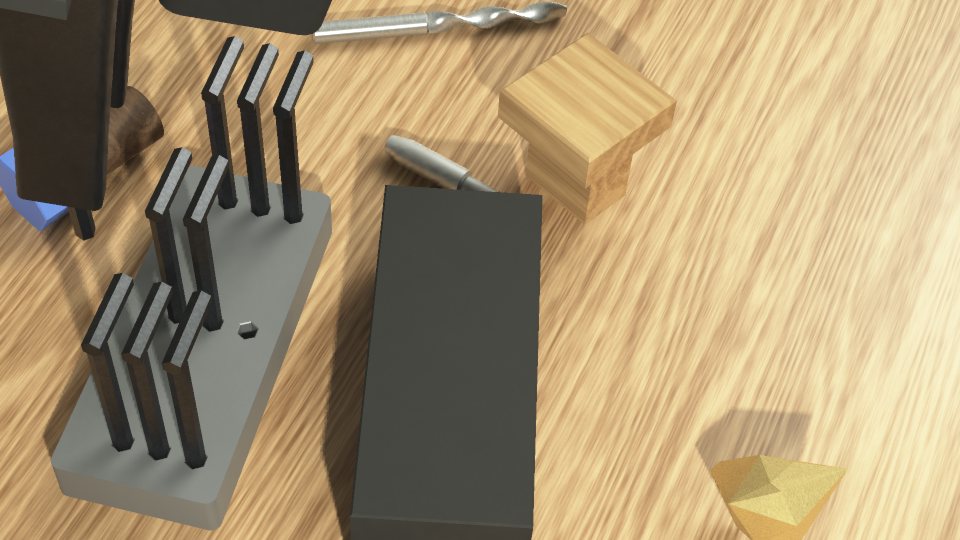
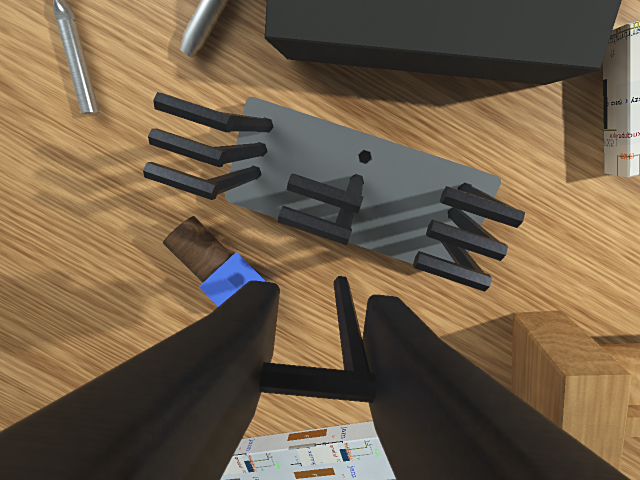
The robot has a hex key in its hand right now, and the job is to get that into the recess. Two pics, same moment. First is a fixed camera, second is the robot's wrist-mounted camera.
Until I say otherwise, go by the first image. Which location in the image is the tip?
x=85, y=232
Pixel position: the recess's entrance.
x=247, y=330
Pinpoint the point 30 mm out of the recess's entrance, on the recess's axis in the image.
x=239, y=271
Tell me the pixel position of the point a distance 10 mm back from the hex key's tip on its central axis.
x=80, y=214
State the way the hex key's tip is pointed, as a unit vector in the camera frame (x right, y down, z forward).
[-0.08, 0.48, 0.87]
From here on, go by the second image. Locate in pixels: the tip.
x=341, y=282
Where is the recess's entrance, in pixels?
x=364, y=157
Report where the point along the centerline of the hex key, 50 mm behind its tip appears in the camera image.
x=355, y=362
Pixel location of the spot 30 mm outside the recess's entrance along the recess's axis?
x=364, y=162
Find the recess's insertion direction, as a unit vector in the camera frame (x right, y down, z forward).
[0.13, -0.28, 0.95]
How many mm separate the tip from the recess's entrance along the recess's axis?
41 mm
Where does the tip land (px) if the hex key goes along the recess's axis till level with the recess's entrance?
x=347, y=248
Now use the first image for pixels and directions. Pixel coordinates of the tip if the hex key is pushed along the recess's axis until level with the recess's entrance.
x=107, y=316
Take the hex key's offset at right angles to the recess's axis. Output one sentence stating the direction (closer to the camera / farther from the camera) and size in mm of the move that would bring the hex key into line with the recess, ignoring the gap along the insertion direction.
Move it 15 mm closer to the camera.
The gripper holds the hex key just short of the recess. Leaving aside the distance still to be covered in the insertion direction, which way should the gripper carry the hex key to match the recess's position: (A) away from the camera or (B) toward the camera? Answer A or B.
B
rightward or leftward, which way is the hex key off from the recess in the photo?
leftward
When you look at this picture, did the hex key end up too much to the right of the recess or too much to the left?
left
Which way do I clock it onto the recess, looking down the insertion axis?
Clockwise
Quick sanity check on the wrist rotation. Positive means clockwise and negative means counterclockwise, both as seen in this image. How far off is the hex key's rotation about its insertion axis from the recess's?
-11°
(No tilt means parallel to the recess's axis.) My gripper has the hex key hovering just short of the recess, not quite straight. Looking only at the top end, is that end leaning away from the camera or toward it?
Toward the camera.
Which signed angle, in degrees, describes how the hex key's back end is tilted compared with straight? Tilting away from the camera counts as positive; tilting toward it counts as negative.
-8°
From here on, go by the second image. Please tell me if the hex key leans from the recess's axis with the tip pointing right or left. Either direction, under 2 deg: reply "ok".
Left
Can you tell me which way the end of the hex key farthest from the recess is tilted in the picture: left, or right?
Right
